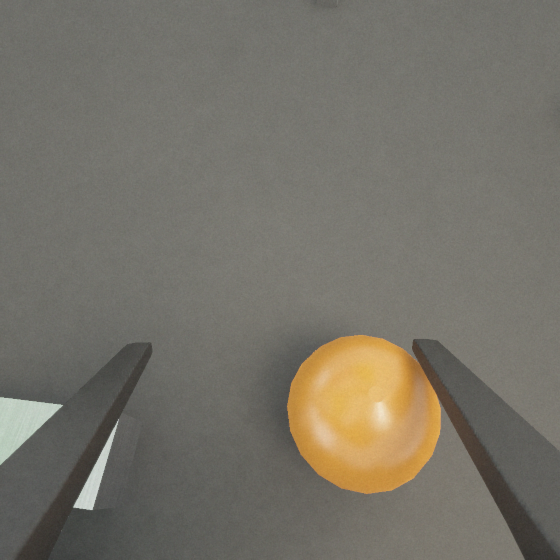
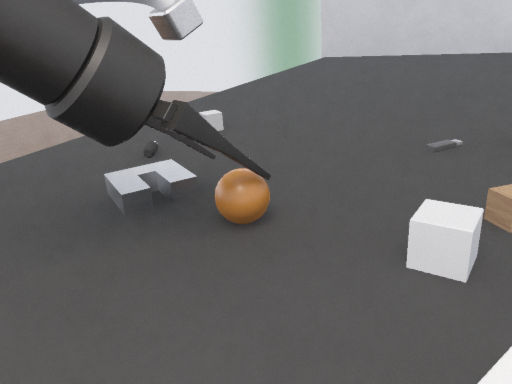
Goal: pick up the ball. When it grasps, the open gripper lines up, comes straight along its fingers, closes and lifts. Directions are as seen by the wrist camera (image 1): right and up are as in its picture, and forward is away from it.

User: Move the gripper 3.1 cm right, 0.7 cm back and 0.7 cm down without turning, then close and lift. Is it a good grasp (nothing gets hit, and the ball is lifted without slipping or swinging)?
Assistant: No.

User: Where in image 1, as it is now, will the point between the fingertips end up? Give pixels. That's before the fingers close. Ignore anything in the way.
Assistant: [383, 372]

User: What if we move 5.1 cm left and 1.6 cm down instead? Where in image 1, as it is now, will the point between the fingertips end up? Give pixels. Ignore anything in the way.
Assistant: [121, 394]

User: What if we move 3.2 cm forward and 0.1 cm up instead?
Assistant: [281, 329]
